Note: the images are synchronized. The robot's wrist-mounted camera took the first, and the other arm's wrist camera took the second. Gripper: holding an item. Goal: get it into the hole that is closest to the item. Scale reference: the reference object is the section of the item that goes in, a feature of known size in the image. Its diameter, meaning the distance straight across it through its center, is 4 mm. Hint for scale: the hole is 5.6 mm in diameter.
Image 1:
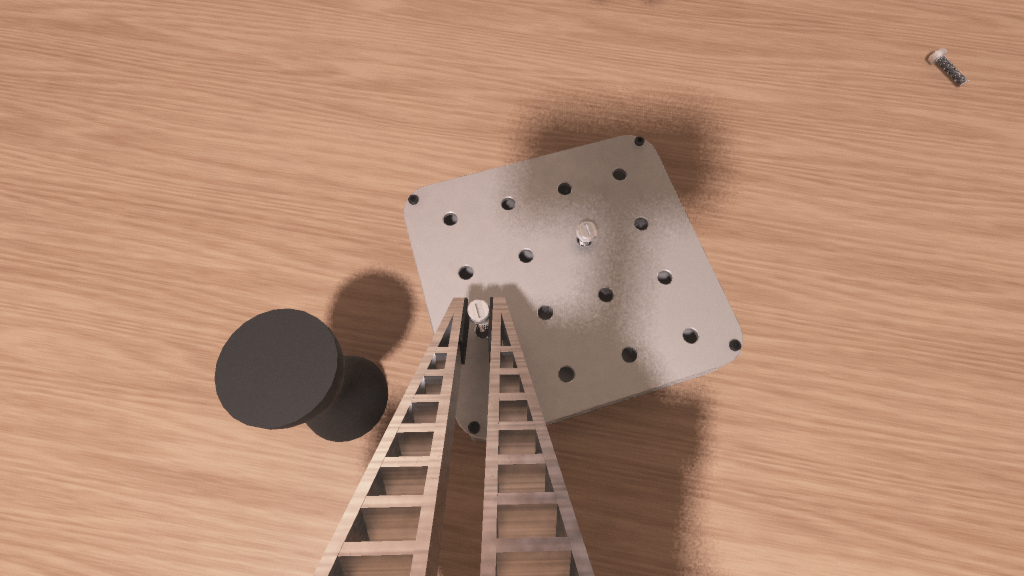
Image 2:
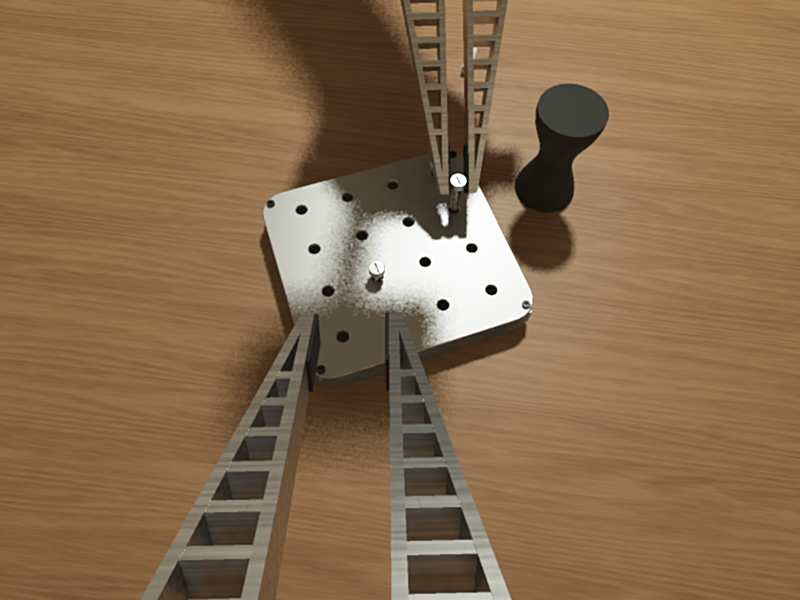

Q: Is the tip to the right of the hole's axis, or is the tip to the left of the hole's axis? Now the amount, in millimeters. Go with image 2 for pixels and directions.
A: 0 mm

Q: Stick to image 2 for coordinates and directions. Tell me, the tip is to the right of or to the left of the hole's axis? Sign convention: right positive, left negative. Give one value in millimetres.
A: 0

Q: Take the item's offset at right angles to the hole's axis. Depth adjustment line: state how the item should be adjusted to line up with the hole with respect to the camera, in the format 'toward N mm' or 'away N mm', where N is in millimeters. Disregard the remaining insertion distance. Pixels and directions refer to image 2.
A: away 1 mm

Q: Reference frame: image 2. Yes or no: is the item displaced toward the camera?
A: Yes
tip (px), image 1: (482, 326)
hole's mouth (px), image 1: (482, 330)
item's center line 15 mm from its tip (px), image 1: (479, 314)
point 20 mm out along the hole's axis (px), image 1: (479, 313)
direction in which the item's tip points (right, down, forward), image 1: [0.00, 0.33, 0.94]
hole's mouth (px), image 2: (453, 209)
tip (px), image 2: (454, 206)
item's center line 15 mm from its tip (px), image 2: (457, 187)
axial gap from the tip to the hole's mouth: 3 mm
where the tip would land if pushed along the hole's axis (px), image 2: (453, 210)
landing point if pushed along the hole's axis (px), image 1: (482, 328)

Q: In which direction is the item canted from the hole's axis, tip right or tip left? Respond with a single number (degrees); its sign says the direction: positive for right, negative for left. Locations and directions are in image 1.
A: 1
